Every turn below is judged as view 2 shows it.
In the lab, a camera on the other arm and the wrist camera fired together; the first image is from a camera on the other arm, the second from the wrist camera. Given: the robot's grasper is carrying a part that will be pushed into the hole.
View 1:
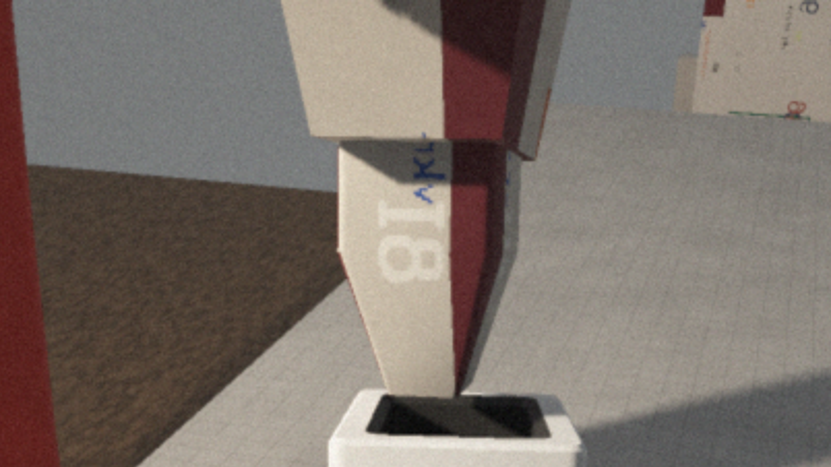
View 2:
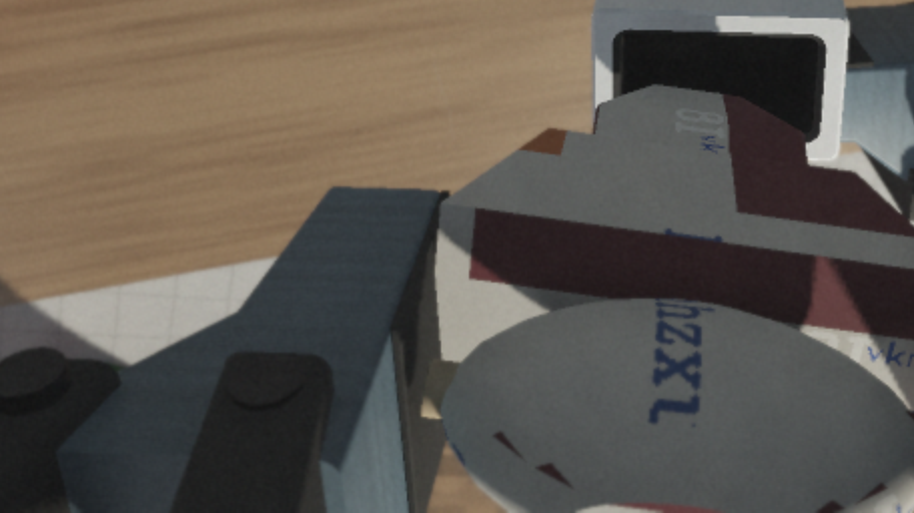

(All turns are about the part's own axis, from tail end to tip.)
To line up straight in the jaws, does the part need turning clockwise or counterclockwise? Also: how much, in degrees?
8° counterclockwise
